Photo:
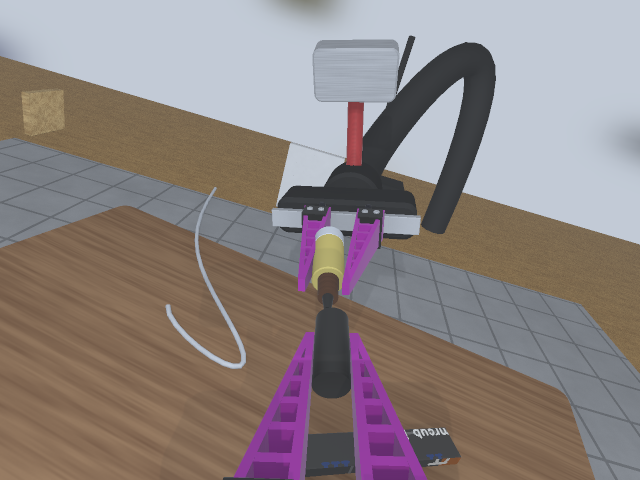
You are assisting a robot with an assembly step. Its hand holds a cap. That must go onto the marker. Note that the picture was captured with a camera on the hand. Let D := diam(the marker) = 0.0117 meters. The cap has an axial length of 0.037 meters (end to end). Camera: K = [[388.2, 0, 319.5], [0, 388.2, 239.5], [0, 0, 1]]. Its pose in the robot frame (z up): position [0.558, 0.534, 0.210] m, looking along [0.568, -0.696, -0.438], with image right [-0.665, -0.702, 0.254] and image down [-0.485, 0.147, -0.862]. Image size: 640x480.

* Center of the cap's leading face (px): [332, 319]
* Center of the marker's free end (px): [327, 309]
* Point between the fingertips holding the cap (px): [331, 339]
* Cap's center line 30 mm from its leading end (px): [331, 370]
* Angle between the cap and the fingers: 11°
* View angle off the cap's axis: 42°
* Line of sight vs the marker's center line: 41°
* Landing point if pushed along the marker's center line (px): [332, 309]
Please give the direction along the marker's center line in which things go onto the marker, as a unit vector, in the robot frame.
[0.71, -0.70, 0.07]
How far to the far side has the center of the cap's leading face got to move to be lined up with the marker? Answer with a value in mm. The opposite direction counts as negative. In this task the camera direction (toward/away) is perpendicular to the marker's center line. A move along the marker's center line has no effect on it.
0.0
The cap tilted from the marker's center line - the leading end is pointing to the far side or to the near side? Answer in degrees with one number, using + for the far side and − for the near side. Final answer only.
0
